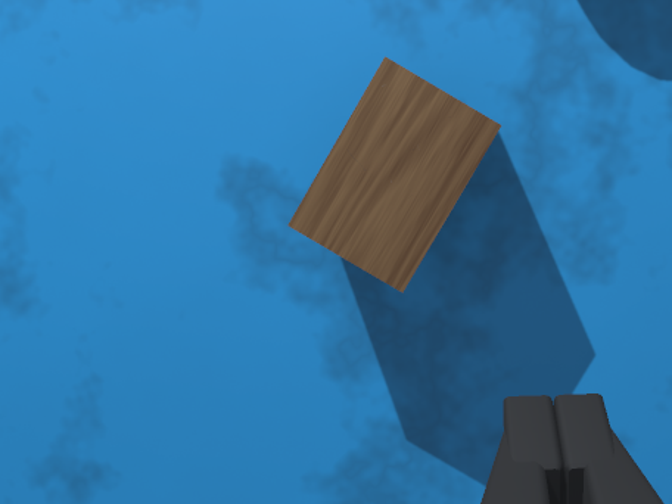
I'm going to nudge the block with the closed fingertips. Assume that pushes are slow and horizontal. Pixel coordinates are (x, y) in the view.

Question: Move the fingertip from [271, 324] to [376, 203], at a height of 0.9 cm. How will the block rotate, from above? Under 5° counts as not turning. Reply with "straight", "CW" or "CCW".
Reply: straight
